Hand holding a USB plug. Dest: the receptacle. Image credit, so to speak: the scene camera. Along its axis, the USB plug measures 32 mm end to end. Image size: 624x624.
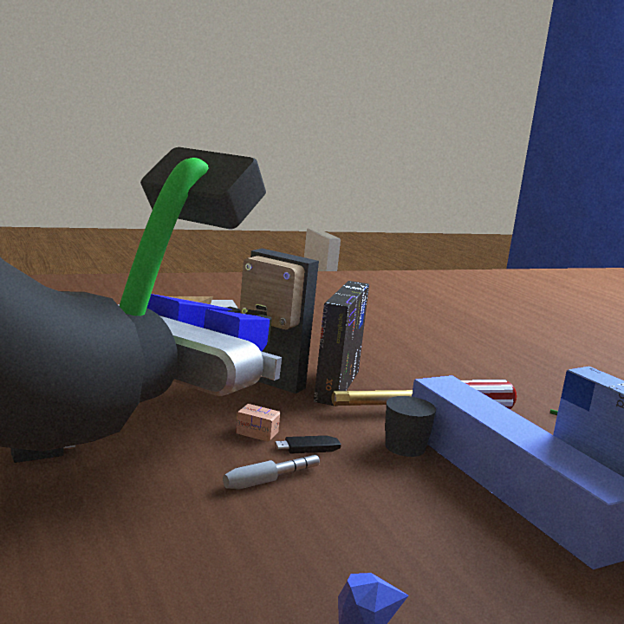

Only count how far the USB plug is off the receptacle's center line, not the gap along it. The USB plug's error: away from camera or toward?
Toward the camera.
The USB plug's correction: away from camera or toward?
Away from the camera.
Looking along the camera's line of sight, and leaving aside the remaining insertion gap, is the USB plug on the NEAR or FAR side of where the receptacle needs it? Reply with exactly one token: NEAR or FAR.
NEAR
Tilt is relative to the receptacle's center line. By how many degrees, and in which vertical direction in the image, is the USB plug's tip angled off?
16° up
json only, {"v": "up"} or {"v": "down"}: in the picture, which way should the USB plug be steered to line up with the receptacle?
{"v": "up"}
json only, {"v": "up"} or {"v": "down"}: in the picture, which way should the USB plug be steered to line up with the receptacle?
{"v": "up"}
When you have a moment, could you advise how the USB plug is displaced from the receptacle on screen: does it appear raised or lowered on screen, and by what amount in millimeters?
Lowered, 2 mm
